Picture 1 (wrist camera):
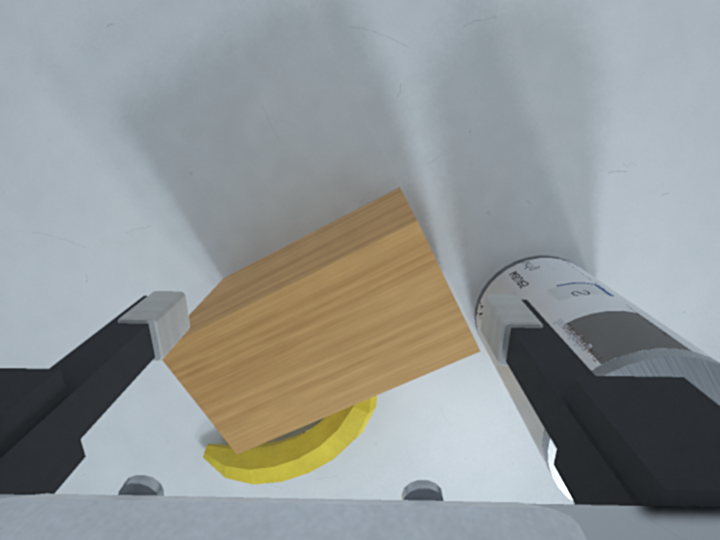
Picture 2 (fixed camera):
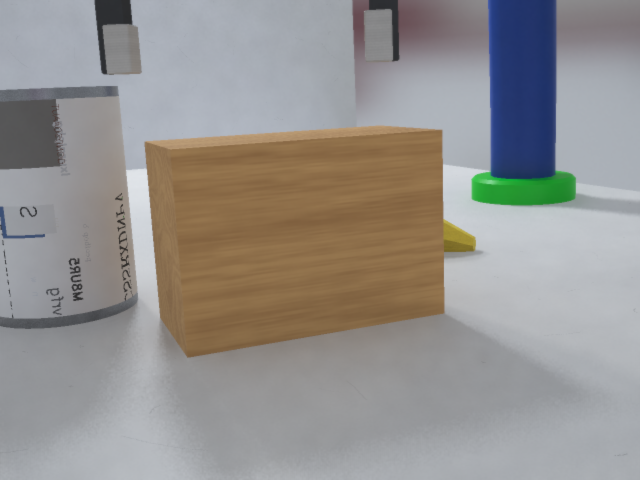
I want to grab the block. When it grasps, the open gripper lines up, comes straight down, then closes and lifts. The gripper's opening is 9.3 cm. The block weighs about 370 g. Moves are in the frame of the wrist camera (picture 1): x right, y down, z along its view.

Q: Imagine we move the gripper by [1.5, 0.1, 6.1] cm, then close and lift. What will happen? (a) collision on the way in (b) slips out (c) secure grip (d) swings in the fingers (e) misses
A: a
